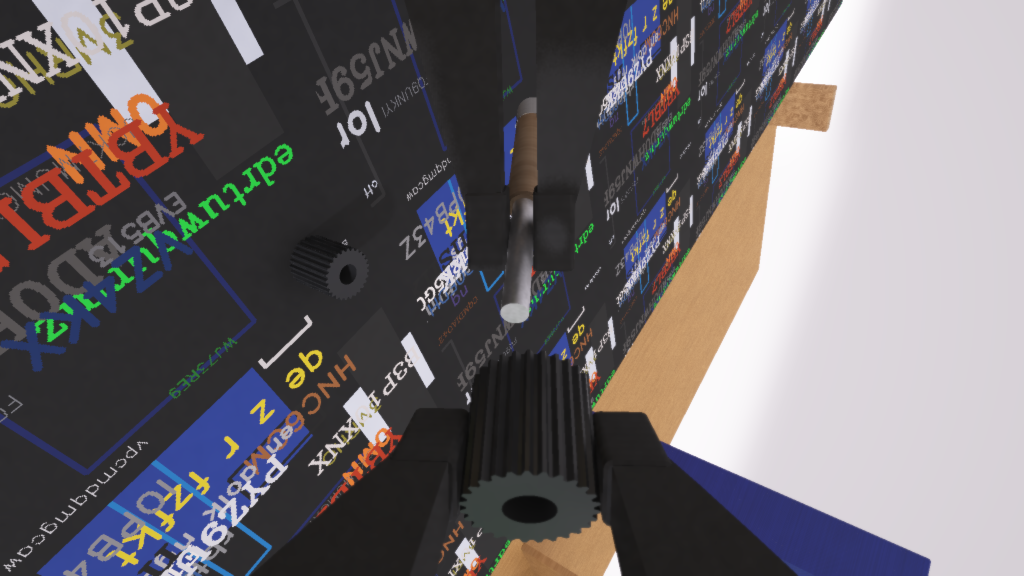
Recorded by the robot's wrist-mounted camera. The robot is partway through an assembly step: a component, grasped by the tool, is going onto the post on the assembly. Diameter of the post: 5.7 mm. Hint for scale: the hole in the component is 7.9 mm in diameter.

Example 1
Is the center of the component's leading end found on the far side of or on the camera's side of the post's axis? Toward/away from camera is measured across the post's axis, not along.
camera's side

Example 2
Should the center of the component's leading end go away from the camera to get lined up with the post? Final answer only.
yes

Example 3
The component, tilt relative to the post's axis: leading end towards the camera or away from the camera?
away

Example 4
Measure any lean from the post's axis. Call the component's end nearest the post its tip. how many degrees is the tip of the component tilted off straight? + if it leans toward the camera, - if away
-3°

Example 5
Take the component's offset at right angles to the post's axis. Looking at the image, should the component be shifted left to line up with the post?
Yes

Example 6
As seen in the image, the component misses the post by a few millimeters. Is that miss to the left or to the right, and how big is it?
To the right, 4.0 mm

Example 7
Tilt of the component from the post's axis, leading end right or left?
left

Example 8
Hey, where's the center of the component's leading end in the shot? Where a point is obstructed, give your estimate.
(530, 389)

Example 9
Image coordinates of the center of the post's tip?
(514, 313)

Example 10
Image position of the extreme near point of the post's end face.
(515, 303)

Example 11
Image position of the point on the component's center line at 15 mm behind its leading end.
(530, 469)

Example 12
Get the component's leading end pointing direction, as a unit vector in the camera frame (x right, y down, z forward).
[0.03, -0.65, 0.76]

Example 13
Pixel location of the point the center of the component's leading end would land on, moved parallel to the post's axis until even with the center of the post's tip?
(535, 304)

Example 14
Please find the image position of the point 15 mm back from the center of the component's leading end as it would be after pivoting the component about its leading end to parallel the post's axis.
(526, 472)
